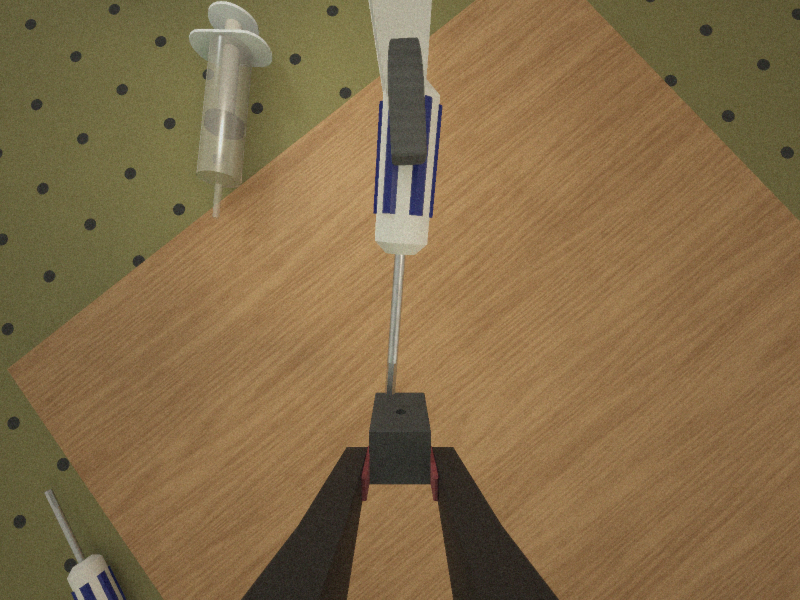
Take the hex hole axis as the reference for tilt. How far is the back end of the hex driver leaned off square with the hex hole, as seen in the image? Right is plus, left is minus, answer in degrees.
4°

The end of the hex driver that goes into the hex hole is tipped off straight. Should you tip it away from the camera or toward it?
toward

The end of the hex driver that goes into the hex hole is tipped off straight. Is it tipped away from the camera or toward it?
away

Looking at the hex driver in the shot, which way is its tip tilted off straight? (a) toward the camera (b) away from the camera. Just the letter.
b

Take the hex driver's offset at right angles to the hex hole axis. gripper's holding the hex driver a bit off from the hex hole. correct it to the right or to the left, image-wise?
to the right
